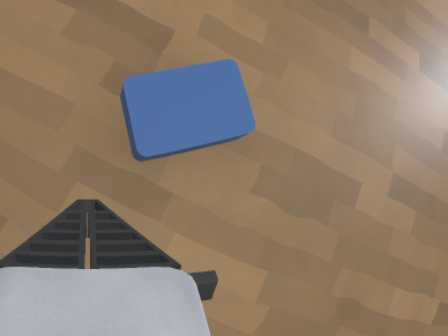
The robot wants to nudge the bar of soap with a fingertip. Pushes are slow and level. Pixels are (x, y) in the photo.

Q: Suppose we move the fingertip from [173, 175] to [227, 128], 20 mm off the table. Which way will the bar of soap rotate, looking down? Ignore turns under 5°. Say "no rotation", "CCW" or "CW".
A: CCW
